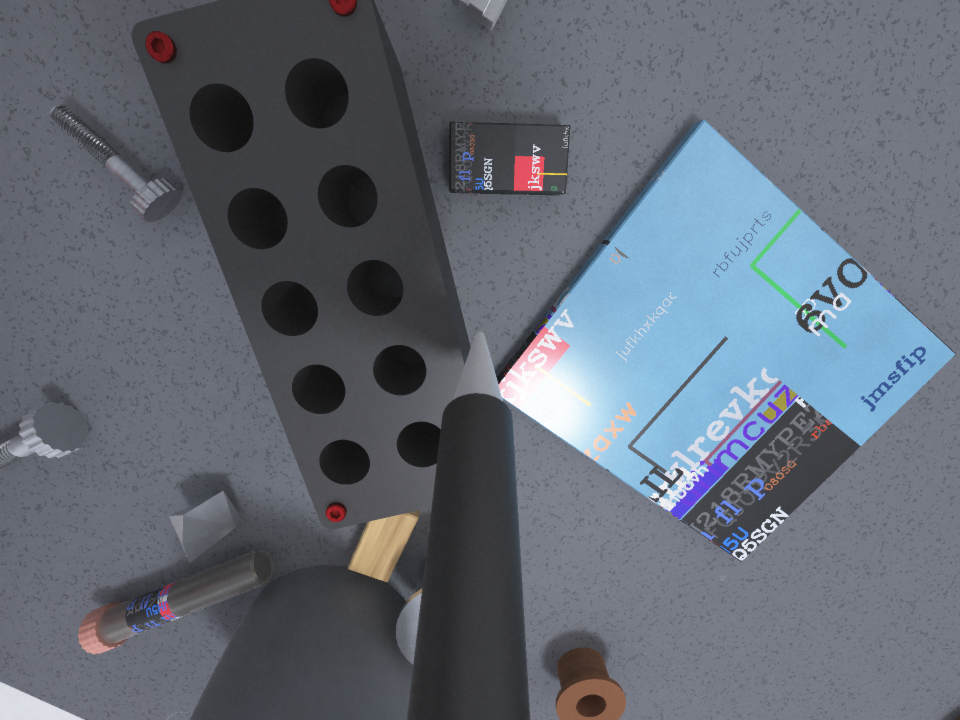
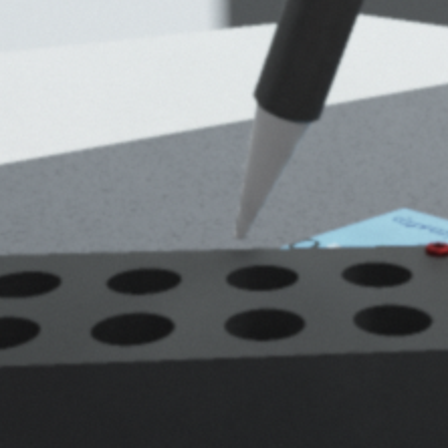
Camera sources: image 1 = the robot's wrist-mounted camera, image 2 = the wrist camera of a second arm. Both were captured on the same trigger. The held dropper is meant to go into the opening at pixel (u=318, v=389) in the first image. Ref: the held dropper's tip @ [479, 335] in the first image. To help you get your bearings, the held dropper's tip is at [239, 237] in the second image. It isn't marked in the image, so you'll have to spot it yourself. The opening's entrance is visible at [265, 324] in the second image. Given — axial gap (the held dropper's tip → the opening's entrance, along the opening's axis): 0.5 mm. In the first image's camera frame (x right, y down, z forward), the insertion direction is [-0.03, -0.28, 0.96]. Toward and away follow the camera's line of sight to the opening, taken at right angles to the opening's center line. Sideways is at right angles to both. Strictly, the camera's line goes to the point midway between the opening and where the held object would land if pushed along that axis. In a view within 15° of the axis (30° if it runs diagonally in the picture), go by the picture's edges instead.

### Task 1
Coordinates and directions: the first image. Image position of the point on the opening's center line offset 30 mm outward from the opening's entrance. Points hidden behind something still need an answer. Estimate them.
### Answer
[272, 443]
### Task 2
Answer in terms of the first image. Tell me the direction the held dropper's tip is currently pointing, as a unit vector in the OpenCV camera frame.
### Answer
[0.02, -0.60, 0.80]
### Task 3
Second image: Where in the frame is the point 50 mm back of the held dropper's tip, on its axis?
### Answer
[321, 7]
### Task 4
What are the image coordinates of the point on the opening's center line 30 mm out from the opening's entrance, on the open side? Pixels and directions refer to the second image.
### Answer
[262, 147]
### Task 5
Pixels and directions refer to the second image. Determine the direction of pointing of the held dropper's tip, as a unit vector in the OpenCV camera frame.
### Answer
[-0.36, 0.87, 0.35]
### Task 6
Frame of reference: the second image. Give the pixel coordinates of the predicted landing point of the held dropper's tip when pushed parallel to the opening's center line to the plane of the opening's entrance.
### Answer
[239, 239]
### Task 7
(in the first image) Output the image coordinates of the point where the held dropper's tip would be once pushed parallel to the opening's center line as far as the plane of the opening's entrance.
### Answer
[479, 334]
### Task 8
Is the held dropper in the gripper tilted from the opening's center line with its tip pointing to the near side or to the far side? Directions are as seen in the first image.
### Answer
near side
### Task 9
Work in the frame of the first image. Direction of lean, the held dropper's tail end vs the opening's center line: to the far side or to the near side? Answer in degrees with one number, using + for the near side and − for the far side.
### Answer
-19
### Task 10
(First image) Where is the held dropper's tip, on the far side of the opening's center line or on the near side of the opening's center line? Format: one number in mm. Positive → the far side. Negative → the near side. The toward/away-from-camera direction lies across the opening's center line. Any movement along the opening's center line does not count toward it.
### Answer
-30.4
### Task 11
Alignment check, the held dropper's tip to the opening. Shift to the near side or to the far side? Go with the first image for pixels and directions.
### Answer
far side
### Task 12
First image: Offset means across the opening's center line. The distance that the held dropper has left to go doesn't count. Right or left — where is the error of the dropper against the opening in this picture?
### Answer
Right
